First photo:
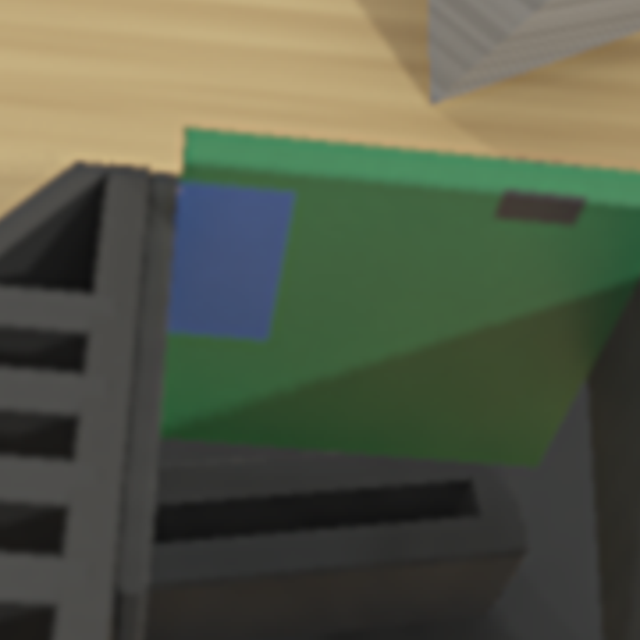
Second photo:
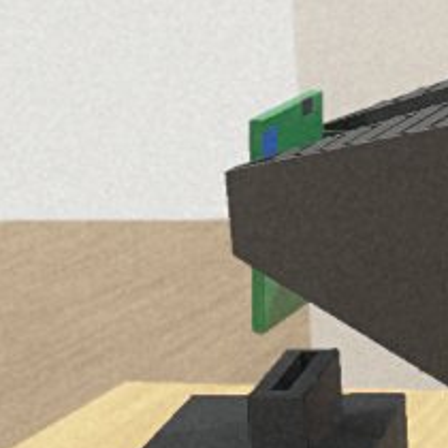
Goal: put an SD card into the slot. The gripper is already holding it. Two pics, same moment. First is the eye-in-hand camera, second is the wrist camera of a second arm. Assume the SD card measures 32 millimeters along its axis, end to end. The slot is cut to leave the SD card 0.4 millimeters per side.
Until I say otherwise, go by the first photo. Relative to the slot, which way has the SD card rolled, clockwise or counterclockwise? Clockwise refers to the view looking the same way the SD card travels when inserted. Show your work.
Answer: Across its bottom, its midline runs from (159, 424) to (536, 453)
Matched to the slot, that would run from (160, 459) to (532, 419)
So it's rolled about 11° clockwise
=> clockwise
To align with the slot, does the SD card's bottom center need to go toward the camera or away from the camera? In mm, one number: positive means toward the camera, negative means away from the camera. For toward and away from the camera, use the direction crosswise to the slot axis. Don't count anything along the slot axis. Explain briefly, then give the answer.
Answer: The first photo: bottom at (350, 439), slot at (301, 512)
The second photo: bottom at (289, 312), slot at (295, 370)
Let g be the gap along the axis, d the offset away from the first photo's camera, and s the offset to the right in the first photo
s ≈ 1.2 mm
In the first photo it looks 5.4 mm out along the axis: 0.47 g + 0.88 d - 0.01 s = 5.4
In the second photo it looks 8.9 mm out along the axis: 0.97 g + 0.15 d + 0.17 s = 8.9
Solving: g = 8.7 mm, d = 1.5 mm
=> 1.5
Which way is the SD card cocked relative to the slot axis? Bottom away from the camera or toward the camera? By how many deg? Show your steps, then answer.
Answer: If it were straight, the SD card would be seen about 30° from end-on
It's seen about 25° from end-on
Its tail end leans 30 - 25 = 5° toward the camera, so its bottom points away from the camera
=> away, 5°
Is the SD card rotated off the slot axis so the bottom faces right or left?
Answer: right
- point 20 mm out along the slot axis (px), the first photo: (359, 360)
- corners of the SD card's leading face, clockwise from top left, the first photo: (160, 409), (536, 438), (536, 468), (158, 439)
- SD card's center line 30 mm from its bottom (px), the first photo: (427, 188)
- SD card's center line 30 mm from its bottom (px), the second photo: (286, 117)
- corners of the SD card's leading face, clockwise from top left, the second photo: (252, 333), (311, 291), (323, 292), (265, 334)
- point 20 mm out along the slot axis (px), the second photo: (287, 241)
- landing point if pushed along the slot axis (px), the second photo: (292, 367)
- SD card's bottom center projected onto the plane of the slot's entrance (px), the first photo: (325, 500)
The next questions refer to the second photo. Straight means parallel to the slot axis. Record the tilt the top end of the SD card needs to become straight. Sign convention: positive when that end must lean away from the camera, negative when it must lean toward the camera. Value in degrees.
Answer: 5°
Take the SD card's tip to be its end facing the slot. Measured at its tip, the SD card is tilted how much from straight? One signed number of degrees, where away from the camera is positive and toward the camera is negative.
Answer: +5°
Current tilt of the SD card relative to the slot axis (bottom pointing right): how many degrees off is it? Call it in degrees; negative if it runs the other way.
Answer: -3
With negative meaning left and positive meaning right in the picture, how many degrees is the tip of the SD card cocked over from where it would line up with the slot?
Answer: -3°
